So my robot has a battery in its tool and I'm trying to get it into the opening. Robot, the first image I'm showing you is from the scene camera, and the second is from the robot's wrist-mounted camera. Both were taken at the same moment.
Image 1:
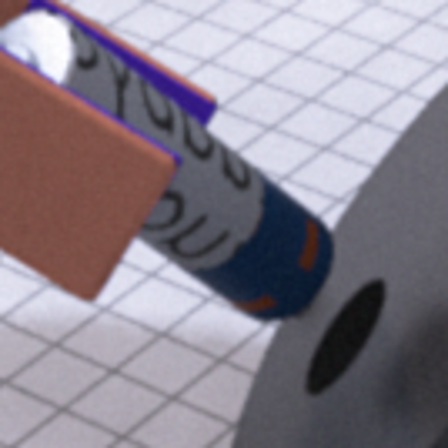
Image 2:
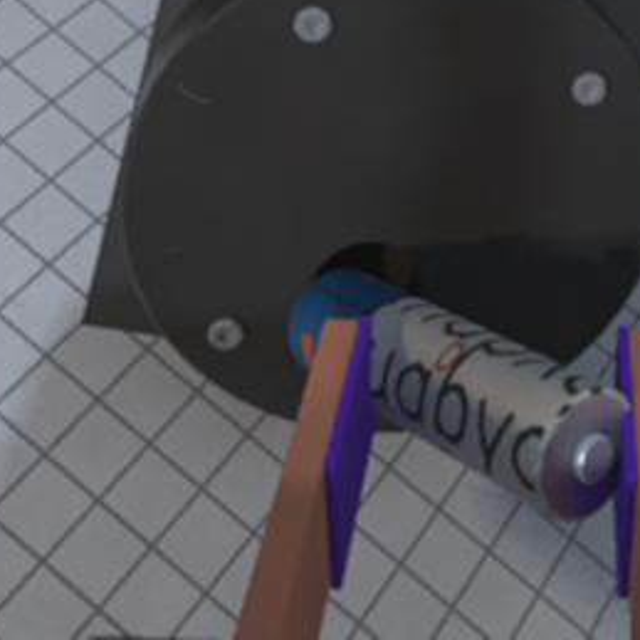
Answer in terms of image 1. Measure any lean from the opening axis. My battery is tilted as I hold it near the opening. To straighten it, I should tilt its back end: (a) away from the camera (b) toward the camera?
a

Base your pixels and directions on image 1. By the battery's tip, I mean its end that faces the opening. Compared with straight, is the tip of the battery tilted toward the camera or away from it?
The tip is tilted 31° away from the camera.

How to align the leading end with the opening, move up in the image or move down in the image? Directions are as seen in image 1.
down

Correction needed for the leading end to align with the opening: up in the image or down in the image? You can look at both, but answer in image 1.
down

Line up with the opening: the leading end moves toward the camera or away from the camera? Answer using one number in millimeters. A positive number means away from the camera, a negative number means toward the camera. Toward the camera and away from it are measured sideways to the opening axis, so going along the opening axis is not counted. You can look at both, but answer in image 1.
-4.3

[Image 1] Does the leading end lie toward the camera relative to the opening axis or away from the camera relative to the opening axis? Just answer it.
away
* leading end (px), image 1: (284, 267)
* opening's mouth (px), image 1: (345, 336)
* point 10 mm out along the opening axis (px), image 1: (275, 291)
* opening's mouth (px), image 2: (367, 290)
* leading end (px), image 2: (335, 320)
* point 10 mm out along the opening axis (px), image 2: (372, 330)
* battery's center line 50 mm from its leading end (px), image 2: (589, 456)
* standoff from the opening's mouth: 9.4 mm
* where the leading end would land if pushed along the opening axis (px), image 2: (332, 283)
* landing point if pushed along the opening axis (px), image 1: (349, 309)

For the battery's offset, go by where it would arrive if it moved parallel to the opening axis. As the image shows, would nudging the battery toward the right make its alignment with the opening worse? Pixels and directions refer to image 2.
No
